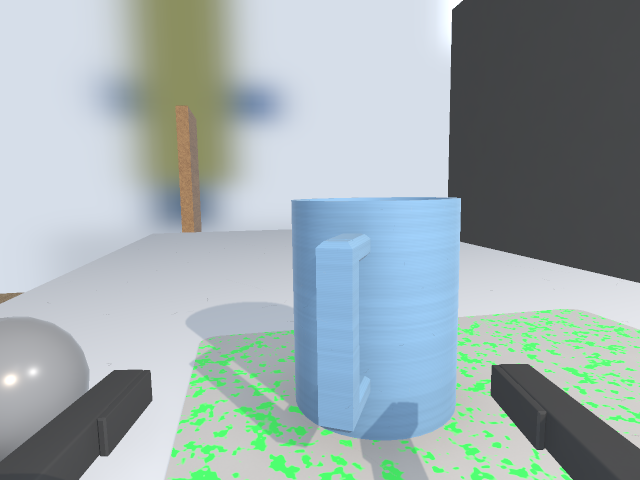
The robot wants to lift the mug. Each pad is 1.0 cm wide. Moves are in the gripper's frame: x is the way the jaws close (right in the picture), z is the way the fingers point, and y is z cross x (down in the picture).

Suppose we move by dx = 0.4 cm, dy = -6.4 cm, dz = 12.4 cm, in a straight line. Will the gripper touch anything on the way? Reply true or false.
true

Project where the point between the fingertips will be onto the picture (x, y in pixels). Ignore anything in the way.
(326, 179)

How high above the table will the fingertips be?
10.5 cm

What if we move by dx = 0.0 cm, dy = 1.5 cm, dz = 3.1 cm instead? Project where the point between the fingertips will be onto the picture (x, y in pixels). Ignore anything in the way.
(321, 381)

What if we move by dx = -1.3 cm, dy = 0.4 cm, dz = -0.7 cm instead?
(277, 406)

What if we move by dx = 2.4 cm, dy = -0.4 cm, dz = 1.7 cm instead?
(392, 347)

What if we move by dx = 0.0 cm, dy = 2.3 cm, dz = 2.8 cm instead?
(321, 407)

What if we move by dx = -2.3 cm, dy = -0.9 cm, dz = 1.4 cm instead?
(252, 337)

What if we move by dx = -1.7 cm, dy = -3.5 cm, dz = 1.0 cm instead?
(266, 261)

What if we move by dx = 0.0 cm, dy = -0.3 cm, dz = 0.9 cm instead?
(321, 360)

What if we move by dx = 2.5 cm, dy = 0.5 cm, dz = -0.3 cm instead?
(408, 402)
